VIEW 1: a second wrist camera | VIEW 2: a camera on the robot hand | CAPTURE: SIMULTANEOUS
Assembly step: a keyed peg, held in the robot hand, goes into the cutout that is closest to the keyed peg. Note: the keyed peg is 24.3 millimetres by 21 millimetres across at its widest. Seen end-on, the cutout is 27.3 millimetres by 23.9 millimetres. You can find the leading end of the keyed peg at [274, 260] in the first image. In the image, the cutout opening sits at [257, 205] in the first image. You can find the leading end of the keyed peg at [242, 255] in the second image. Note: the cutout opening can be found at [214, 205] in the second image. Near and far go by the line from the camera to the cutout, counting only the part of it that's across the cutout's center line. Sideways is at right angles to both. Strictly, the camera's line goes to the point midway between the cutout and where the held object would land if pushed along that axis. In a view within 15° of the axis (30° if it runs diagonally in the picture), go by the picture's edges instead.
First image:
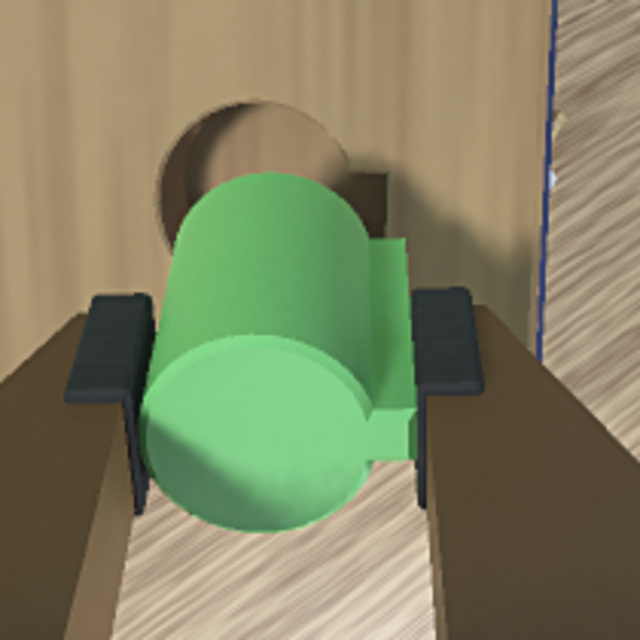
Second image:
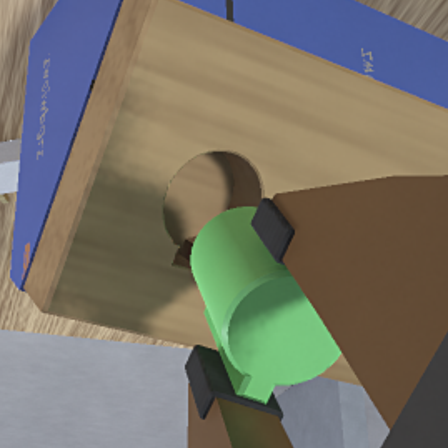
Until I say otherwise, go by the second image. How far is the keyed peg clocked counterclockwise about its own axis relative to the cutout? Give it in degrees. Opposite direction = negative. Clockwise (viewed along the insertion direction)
1

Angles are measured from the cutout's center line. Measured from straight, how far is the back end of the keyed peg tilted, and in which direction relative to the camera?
13°, toward the camera

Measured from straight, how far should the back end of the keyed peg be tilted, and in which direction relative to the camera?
13°, away from the camera

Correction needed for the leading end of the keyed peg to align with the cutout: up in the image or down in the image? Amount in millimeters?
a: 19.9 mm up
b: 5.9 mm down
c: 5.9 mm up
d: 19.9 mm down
c

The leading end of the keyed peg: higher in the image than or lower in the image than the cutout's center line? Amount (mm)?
lower, 5.9 mm

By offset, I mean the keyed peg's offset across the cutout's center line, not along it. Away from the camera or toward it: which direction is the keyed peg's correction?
Away from the camera.

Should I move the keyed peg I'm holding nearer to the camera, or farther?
I should move it farther.

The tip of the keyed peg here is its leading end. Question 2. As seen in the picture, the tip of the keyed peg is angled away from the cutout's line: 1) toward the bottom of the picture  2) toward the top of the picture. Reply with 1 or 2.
2
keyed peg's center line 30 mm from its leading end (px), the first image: [260, 415]
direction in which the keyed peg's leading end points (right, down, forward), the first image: [-0.03, -0.53, 0.84]
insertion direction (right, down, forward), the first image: [0.10, -0.30, 0.95]
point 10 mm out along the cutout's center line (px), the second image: [235, 217]
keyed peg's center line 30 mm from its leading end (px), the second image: [280, 319]
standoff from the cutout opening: 20.4 mm
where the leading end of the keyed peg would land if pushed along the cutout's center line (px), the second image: [197, 226]
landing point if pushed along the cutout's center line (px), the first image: [304, 223]

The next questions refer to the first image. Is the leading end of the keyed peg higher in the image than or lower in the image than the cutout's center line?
lower

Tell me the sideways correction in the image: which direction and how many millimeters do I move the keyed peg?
Left, 5.6 mm

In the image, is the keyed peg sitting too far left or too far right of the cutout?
Right
